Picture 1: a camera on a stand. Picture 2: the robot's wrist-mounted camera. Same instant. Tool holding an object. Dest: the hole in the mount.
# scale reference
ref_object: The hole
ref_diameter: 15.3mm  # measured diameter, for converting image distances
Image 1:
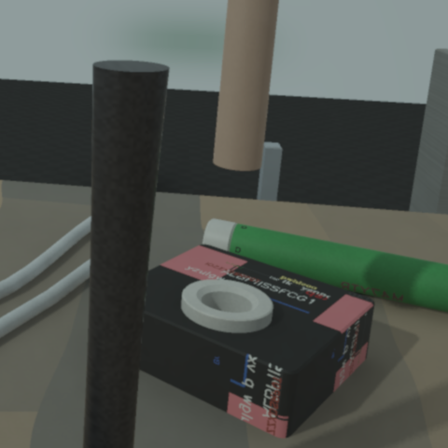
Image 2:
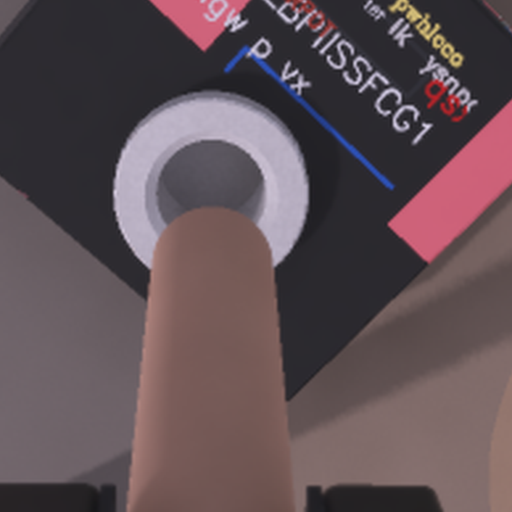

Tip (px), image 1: (237, 163)
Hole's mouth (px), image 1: (227, 298)
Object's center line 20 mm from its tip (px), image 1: (243, 97)
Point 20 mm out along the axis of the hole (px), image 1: (233, 236)
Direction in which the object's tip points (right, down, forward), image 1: [-0.04, 0.97, 0.24]
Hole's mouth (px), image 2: (211, 198)
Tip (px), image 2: (212, 266)
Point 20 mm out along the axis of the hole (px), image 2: (210, 245)
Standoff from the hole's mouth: 40.9 mm
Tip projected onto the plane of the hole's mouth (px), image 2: (213, 165)
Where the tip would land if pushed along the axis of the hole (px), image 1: (224, 291)
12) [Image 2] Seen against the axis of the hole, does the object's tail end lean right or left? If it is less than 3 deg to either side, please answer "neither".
neither
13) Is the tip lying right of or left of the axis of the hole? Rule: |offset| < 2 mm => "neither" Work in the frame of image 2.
neither
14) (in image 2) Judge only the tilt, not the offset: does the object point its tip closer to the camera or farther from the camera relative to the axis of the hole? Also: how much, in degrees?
0 deg
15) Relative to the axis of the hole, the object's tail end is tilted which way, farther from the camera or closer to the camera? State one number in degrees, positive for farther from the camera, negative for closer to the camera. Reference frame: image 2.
0
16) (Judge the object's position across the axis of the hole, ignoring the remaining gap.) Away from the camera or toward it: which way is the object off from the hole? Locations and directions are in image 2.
toward
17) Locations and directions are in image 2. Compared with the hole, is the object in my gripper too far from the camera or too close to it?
It's too close to the camera.
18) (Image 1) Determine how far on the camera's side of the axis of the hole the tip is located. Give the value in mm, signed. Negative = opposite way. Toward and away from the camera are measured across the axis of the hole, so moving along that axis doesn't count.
-4.5
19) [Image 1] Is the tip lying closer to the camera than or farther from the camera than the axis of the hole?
Farther
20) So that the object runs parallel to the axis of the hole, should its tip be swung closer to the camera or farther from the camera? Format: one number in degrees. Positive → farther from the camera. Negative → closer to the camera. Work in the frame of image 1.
0
